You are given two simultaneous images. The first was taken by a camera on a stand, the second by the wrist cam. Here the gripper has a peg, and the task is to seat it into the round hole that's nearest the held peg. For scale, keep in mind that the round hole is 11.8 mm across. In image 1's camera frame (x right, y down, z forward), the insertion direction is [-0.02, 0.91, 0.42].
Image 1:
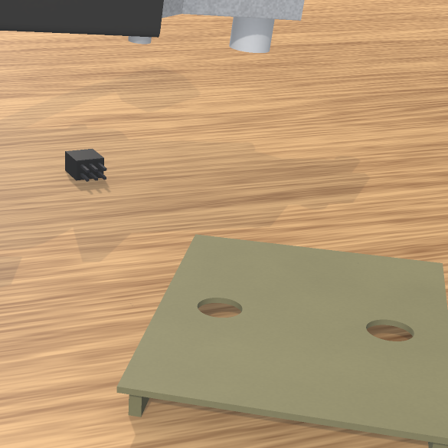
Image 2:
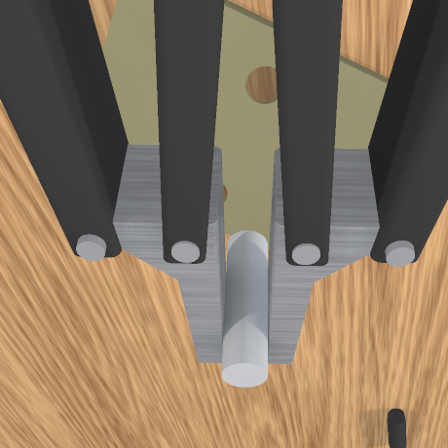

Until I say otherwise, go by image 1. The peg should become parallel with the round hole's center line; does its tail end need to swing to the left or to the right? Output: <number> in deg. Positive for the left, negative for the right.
4
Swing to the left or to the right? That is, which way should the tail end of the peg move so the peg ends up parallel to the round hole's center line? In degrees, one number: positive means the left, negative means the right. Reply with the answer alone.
4
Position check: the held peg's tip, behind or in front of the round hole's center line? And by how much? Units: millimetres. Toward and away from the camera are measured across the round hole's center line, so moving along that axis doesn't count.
in front, 6 mm
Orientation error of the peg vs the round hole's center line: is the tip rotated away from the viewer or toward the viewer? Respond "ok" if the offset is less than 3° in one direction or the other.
ok
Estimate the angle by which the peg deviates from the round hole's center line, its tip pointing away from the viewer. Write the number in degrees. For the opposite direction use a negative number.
0
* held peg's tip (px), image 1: (249, 48)
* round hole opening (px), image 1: (219, 307)
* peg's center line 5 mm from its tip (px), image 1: (252, 25)
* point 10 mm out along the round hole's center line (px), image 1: (222, 272)
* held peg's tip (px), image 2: (247, 244)
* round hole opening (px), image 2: (265, 85)
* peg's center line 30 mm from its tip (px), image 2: (245, 354)
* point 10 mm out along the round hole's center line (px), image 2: (266, 103)
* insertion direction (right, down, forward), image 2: [-0.02, -0.79, 0.61]
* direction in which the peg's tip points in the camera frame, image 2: [0.01, -0.83, 0.55]
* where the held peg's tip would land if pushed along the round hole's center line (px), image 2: (244, 87)
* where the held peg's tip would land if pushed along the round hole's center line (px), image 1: (228, 317)
